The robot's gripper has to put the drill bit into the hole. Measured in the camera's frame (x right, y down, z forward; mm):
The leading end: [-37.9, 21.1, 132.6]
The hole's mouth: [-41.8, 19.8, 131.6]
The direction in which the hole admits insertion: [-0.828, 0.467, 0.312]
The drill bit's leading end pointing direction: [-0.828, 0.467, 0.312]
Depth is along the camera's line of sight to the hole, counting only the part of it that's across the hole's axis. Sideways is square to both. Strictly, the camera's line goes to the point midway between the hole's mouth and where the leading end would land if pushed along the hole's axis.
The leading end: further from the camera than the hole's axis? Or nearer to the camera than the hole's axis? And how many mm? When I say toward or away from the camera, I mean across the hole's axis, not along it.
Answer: 1.8 mm further

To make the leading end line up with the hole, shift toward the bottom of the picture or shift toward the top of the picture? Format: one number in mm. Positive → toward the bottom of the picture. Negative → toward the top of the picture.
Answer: -3.0

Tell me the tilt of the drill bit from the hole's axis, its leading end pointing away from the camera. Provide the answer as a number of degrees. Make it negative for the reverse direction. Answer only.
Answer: 0

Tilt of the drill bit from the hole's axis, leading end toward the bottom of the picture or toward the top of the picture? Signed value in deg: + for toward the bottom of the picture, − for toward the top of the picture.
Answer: 0
